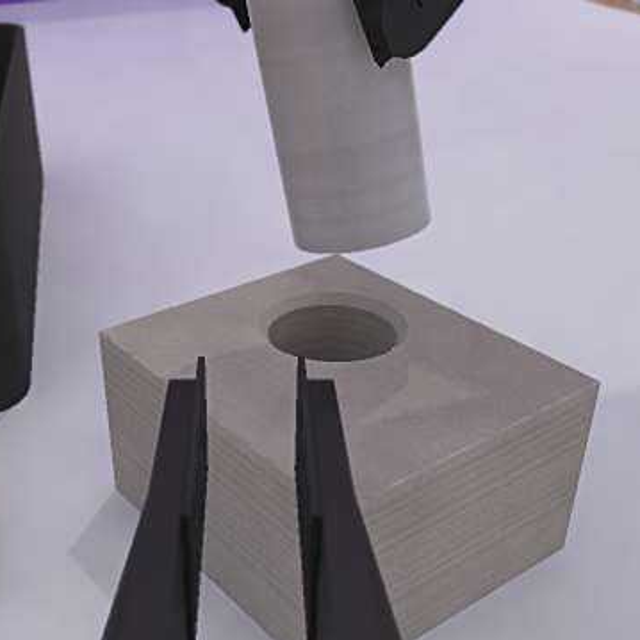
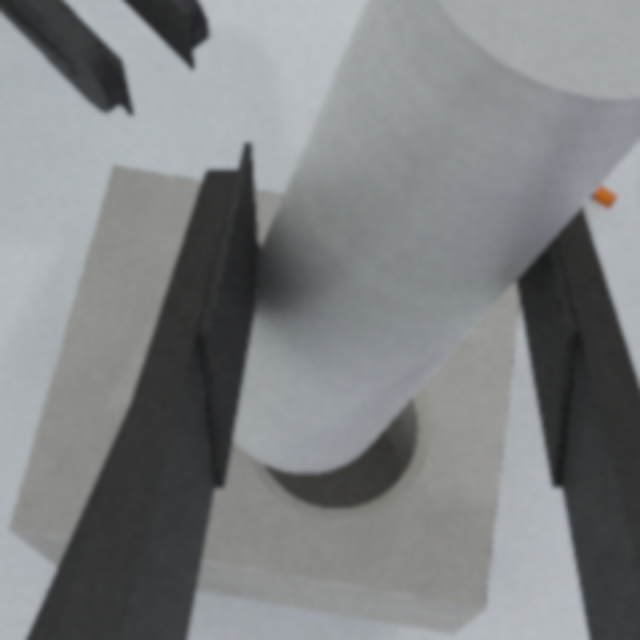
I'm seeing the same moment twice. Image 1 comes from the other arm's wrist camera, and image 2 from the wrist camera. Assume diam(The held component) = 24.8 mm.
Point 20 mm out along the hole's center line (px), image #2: (342, 386)
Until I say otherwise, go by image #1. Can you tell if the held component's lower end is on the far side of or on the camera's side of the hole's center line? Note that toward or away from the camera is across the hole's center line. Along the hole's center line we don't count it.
Camera's side
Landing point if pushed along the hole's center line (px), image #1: (355, 334)
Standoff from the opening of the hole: 21.2 mm
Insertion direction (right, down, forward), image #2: [-0.07, 0.41, 0.91]
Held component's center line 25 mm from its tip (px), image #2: (347, 311)
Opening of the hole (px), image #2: (337, 423)
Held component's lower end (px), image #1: (361, 228)
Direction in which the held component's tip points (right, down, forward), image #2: [-0.28, 0.46, 0.84]
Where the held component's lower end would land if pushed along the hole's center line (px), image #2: (301, 424)
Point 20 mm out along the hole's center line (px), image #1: (337, 227)
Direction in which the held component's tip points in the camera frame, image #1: [0.21, 0.86, 0.46]
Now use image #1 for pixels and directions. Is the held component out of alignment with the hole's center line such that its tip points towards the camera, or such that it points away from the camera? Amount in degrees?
4° towards
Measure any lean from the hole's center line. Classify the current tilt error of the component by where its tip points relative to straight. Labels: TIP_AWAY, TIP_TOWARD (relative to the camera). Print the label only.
TIP_TOWARD
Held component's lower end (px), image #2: (301, 384)
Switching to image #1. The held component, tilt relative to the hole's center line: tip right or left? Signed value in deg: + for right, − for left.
12
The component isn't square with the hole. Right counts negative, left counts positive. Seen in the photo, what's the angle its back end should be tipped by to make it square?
-12°
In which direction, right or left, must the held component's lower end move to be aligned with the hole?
Left
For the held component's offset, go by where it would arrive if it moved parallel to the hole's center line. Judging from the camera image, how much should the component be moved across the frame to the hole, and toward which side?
4.5 mm toward the left
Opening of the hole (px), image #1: (332, 324)
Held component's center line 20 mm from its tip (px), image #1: (343, 115)
